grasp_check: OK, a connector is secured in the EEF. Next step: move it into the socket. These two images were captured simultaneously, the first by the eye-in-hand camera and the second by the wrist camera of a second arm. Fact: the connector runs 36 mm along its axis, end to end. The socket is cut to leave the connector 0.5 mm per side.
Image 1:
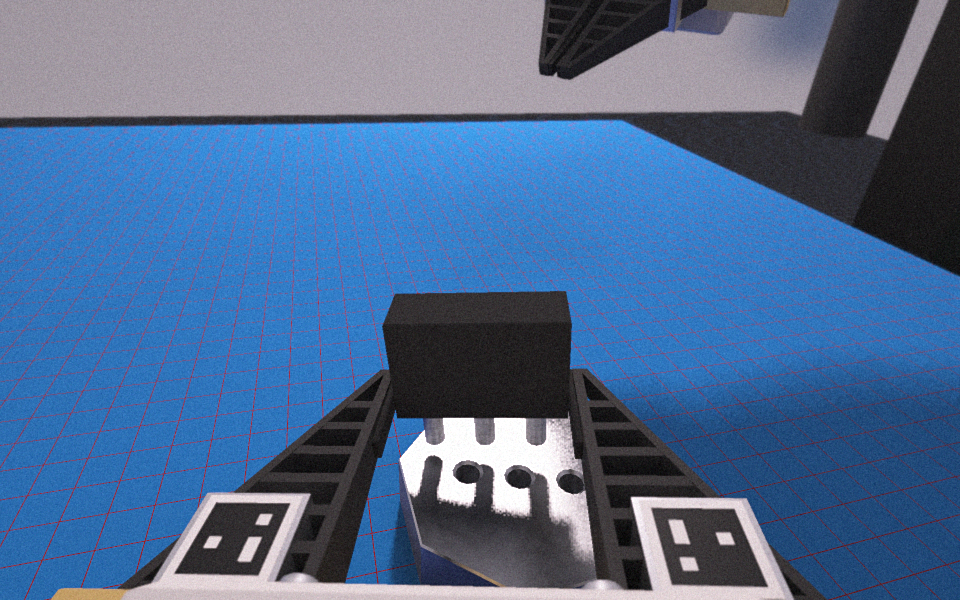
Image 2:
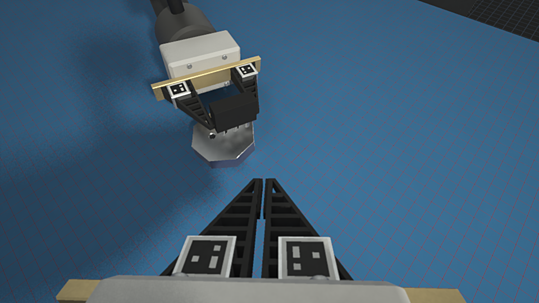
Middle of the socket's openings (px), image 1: [519, 476]
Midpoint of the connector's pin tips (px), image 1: [485, 438]
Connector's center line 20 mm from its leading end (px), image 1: [481, 370]
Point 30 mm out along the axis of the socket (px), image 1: [532, 373]
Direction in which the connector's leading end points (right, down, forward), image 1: [0.05, 0.87, 0.49]
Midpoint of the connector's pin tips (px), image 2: [234, 129]
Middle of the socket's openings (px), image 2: [224, 131]
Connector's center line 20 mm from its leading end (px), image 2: [234, 115]
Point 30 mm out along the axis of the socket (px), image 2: [218, 109]
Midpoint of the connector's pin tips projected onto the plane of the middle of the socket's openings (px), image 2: [235, 132]
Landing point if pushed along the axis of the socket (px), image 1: [484, 451]
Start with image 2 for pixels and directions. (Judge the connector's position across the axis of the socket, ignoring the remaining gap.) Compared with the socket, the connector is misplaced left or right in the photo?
Right
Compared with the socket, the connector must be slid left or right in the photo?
Left
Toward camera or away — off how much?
4.8 mm toward the camera.
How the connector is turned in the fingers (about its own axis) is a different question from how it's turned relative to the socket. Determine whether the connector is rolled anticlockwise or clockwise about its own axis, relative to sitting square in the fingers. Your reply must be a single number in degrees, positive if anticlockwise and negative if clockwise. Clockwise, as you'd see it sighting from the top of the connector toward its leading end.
0
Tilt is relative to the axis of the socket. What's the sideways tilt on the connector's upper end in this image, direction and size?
Right, 6°
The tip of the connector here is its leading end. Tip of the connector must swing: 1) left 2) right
2
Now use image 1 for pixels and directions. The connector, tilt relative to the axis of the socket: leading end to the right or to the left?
Right
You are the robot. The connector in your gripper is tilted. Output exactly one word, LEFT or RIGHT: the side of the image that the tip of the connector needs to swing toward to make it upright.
LEFT
